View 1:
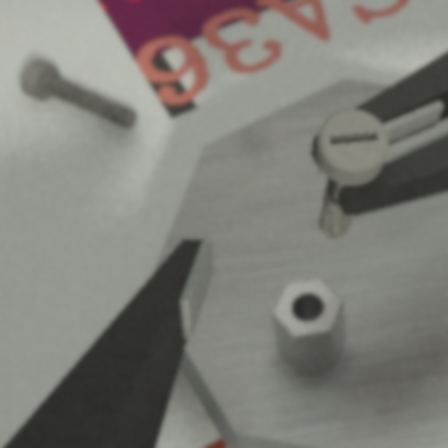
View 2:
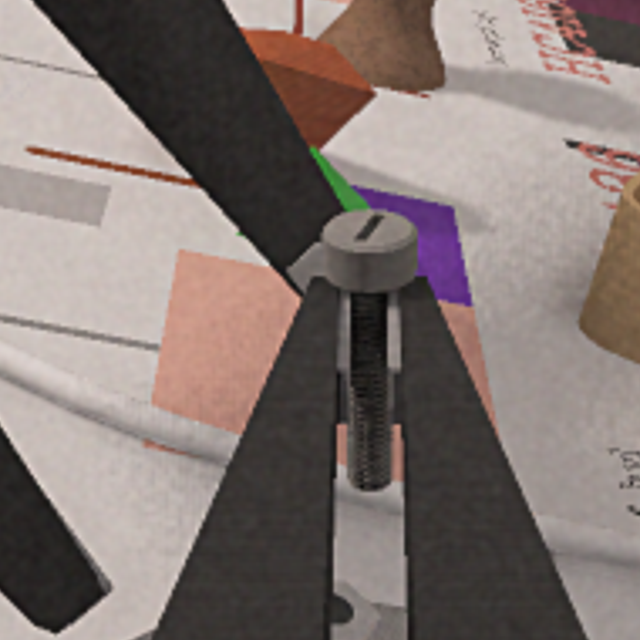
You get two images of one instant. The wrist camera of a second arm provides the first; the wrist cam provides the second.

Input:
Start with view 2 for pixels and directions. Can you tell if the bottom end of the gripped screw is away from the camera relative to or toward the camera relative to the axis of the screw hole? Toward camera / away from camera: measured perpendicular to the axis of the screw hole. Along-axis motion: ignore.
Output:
toward

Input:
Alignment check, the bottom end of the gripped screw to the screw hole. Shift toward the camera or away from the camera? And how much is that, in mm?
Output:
5.8 mm away

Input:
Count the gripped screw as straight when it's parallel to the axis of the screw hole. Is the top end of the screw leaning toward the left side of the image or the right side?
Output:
Left side

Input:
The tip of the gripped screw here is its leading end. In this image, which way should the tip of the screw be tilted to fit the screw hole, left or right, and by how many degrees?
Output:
Left, 13 degrees

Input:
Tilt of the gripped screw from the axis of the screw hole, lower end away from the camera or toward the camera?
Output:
away
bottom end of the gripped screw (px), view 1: (334, 224)
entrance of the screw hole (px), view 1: (307, 307)
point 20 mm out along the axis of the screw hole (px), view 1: (301, 244)
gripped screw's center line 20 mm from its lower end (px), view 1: (346, 170)
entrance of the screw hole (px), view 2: (329, 608)
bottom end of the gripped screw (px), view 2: (369, 480)
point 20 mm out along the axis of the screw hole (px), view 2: (369, 466)
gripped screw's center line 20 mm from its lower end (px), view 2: (369, 316)
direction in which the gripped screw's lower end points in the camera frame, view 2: [0.00, 0.91, 0.40]
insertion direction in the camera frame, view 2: [-0.23, 0.89, 0.38]
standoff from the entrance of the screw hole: 22.1 mm
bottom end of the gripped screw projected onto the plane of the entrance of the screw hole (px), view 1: (338, 295)
